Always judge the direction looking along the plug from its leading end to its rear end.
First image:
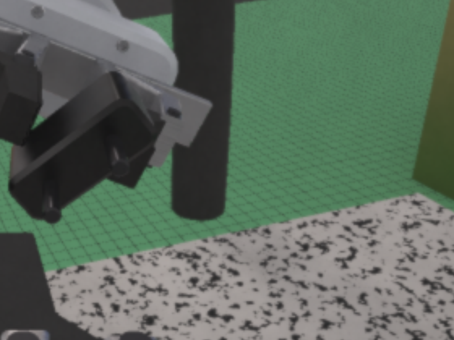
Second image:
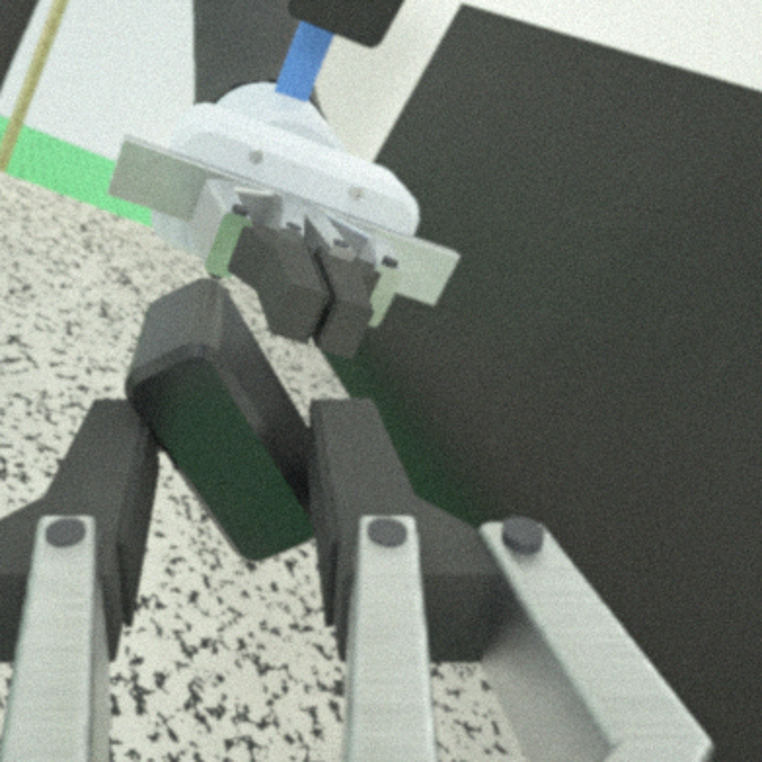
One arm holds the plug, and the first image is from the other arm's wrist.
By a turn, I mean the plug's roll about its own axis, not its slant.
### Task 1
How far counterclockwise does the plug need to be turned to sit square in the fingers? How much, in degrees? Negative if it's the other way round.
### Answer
28.2
